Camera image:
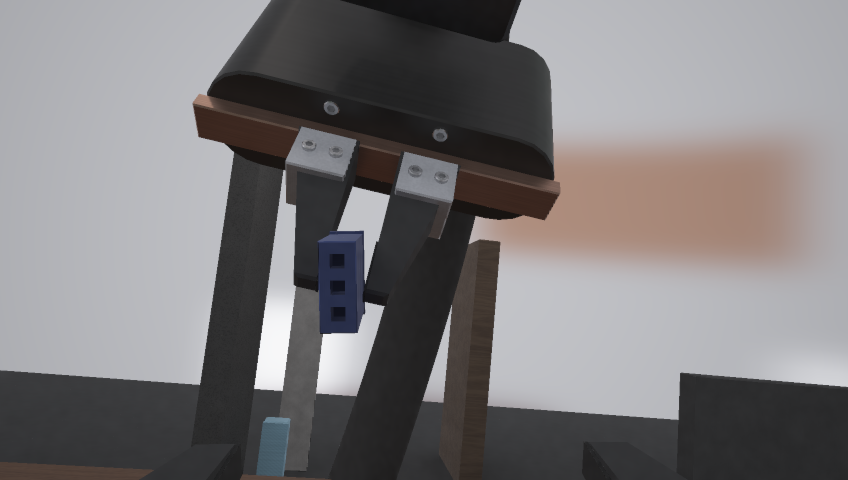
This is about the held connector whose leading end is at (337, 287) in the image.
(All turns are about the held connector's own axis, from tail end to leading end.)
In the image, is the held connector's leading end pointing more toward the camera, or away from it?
Toward
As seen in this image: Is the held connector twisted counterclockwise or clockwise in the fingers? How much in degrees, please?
Counterclockwise, 13.9 deg
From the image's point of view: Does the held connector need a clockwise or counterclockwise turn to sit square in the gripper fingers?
Clockwise
